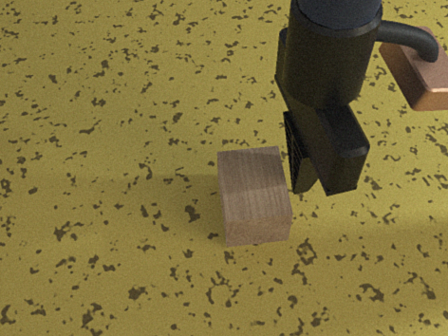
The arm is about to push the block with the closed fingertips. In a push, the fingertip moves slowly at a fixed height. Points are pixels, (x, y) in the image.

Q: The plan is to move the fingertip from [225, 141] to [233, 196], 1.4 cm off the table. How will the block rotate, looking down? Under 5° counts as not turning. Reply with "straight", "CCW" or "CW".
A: CCW
